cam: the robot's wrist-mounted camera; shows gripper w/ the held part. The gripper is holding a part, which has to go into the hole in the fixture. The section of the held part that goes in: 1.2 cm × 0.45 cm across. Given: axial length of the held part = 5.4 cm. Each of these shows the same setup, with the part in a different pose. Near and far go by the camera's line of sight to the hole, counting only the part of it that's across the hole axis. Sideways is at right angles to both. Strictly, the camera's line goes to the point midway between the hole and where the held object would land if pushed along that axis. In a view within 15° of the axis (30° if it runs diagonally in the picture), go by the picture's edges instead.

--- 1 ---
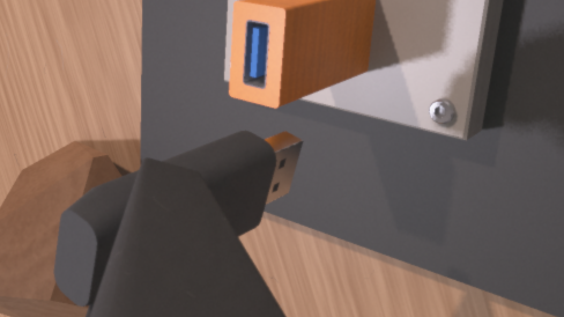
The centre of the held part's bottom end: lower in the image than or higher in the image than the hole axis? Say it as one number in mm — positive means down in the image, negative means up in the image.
21
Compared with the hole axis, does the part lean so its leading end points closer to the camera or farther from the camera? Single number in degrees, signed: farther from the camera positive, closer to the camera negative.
-3
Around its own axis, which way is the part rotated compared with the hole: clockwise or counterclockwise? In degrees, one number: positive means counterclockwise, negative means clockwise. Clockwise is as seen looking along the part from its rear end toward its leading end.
-12
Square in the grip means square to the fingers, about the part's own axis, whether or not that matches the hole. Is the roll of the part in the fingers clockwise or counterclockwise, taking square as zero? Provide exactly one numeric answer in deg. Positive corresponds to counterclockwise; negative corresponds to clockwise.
9
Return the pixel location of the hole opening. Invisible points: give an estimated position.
(256, 54)

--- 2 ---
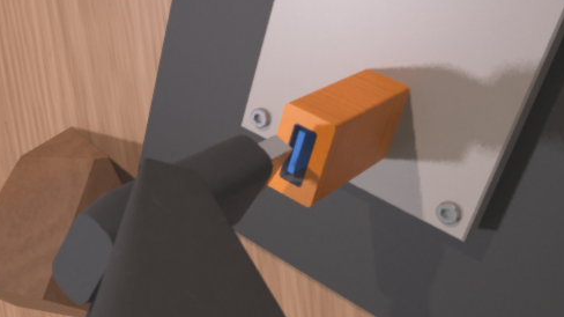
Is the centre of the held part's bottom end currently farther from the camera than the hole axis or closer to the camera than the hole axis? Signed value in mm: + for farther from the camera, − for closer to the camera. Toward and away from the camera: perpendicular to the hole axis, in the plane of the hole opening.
1
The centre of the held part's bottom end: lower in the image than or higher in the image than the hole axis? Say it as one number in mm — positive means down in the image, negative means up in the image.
-1
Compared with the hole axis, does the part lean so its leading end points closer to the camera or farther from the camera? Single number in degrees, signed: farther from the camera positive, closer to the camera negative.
1
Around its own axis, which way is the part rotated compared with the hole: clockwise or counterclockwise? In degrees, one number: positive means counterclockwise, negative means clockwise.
-16
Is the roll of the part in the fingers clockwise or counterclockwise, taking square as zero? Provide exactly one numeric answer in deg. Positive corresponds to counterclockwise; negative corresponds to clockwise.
-7
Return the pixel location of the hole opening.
(297, 155)

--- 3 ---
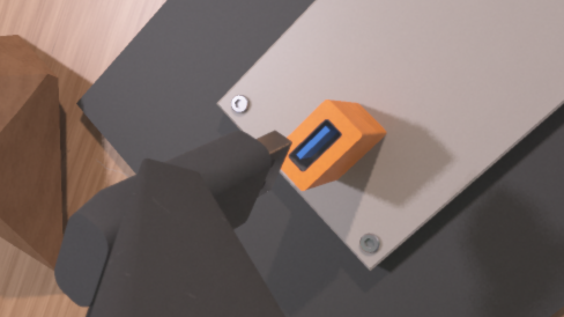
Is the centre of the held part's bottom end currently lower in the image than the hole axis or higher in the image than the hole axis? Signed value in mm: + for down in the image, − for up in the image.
2
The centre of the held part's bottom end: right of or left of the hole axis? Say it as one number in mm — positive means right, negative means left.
-1
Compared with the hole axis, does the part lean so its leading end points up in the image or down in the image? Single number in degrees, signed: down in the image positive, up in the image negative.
-14
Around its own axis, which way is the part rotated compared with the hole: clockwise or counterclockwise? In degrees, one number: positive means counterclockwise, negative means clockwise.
15
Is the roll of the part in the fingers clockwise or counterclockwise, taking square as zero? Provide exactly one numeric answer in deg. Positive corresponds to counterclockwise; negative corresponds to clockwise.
2
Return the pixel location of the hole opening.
(314, 145)

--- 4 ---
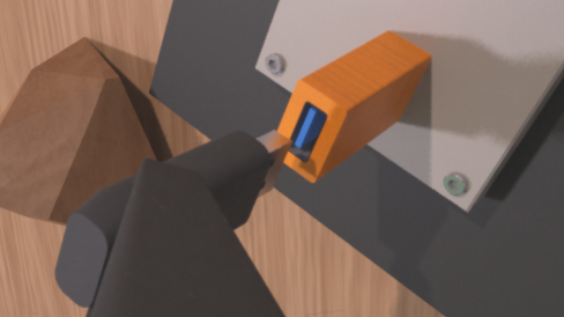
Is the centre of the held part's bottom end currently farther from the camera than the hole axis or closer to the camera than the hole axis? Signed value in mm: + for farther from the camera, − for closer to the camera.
4
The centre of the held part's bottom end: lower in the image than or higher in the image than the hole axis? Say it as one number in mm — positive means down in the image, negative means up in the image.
1
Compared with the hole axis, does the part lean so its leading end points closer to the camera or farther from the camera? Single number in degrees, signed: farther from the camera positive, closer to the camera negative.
7
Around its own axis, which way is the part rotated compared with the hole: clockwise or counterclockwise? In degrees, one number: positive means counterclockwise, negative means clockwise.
3
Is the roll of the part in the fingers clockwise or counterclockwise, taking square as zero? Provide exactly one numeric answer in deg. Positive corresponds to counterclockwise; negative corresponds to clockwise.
3
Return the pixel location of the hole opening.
(306, 132)

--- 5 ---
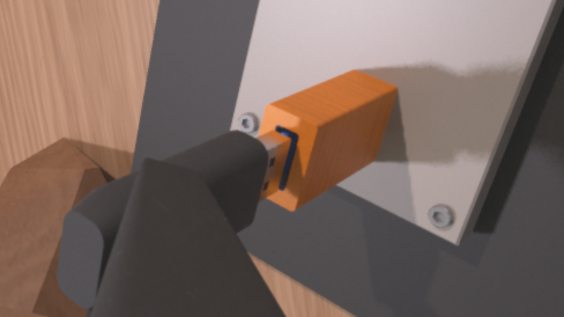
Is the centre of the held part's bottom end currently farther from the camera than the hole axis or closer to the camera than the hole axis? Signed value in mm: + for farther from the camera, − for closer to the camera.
0
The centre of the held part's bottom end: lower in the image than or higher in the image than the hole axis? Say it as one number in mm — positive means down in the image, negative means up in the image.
0
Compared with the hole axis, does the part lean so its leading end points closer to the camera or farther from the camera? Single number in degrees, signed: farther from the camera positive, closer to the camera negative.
0
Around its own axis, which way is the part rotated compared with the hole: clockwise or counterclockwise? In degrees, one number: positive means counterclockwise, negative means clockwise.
0
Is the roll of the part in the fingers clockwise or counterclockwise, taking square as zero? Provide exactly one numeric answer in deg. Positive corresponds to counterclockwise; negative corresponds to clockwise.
11
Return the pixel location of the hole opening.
(280, 158)

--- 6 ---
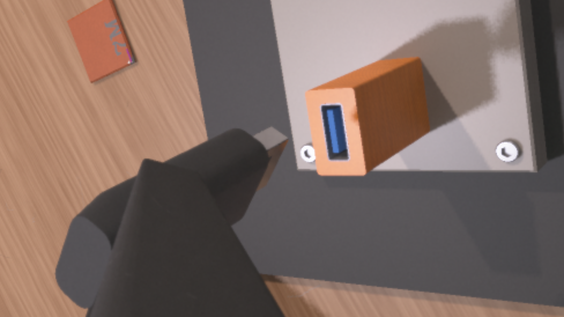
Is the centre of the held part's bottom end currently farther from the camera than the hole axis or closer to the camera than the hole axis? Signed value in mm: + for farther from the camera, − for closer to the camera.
1
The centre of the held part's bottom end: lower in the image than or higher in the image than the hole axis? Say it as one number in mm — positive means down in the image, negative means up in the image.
-2
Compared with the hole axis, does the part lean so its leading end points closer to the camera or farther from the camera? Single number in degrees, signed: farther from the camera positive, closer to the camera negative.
1
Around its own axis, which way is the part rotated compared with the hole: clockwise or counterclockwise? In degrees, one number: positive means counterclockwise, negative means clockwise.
-36
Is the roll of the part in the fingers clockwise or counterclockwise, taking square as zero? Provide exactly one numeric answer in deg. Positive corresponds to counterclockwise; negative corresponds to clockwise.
0
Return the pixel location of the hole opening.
(334, 132)
